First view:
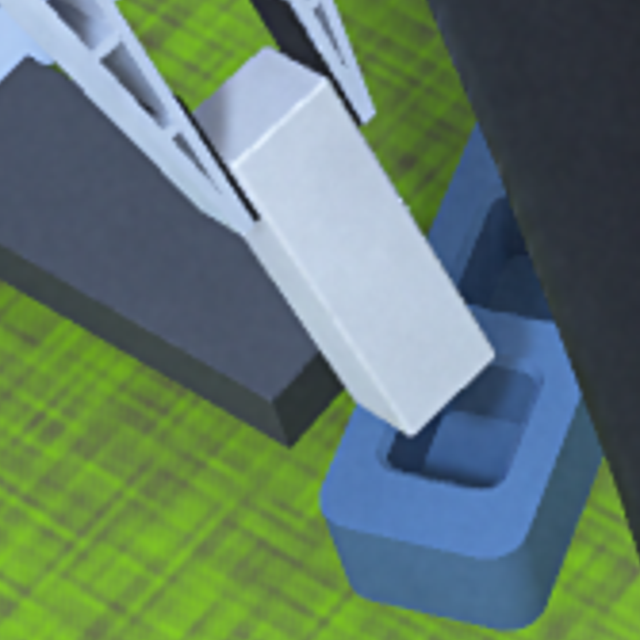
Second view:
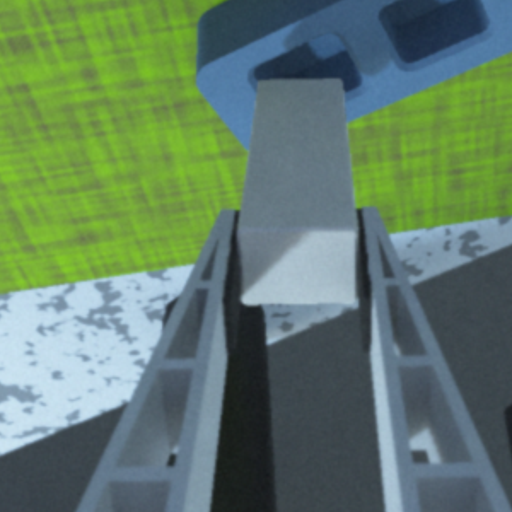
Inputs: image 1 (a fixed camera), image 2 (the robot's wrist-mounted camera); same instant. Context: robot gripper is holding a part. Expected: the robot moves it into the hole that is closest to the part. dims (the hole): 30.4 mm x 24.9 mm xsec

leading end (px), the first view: (426, 378)
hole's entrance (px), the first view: (460, 415)
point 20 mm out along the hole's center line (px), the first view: (445, 362)
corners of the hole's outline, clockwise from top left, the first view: (428, 346), (539, 370), (493, 487), (380, 461)
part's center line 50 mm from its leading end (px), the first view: (321, 215)
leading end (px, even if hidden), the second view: (300, 108)
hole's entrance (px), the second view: (309, 80)
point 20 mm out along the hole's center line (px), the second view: (315, 121)
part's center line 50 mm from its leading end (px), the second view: (299, 193)
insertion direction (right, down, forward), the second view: [-0.09, -0.66, 0.75]
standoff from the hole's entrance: 16.3 mm
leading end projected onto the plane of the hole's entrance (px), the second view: (296, 75)
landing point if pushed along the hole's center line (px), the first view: (438, 421)
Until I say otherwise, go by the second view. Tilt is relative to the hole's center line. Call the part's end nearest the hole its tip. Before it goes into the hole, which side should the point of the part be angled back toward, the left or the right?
It should be angled back toward the left.
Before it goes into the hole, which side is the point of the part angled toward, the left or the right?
It's angled toward the right.
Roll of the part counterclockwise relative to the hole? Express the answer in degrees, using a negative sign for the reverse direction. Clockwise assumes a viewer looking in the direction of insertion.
-27
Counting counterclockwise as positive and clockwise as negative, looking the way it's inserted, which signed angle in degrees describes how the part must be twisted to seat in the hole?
27°
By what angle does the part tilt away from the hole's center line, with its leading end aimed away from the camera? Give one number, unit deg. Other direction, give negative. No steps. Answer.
+16
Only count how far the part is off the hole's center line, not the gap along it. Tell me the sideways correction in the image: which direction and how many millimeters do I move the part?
Right, 3.8 mm
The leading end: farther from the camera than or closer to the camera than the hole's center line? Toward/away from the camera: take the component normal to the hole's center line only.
closer
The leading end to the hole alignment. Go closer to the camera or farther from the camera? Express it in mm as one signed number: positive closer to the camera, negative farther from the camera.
-2.7
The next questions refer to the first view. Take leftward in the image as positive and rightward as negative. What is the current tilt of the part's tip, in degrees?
-12°
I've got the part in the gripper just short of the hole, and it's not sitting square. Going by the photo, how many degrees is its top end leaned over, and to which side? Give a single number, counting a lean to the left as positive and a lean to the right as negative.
12°
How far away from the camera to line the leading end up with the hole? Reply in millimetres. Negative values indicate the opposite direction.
+0.1
